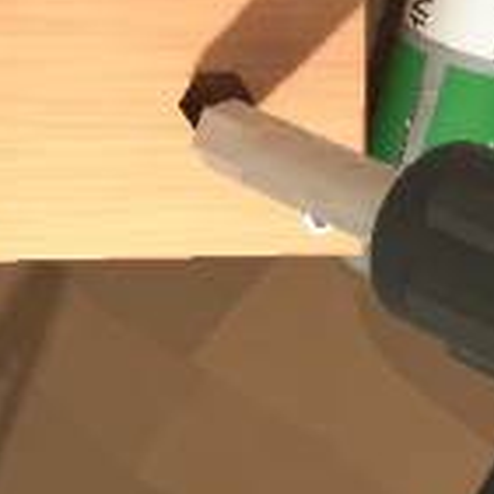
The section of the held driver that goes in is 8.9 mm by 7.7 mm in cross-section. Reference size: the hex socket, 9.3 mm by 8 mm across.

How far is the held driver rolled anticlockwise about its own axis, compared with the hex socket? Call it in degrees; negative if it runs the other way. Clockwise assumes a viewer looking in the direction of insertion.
+4
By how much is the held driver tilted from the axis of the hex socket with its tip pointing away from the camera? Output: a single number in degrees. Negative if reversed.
-4
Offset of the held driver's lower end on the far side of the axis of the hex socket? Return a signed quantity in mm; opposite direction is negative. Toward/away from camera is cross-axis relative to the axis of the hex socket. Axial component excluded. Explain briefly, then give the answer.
Tip at (219, 132), hex socket at (217, 104)
Gap along the axis ≈ 4.8 mm
Pushed straight in, it lands at (217, 119)
Its miss has a component of 15.0 px further from the camera
Scale that way ≈ 7.93 px/mm
Offset = 15.0 / 7.93 = 1.9 mm
Answer: +1.9
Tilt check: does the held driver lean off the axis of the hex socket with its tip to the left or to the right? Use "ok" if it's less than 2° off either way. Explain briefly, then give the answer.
Tip at (219, 132)
30 mm back along its center line: (382, 206)
If it were straight, that would be at (230, 225)
The difference has a component of 154.6 px to the right
At about 9.31 px/mm, that's 154.6 / 9.31 = 16.6 mm
Its rear end leans asin(16.6 / 30) = 34° that way, so its tip points to the left
Answer: left
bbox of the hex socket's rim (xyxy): [180, 72, 254, 136]
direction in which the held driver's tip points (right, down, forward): [-0.73, -0.33, 0.60]
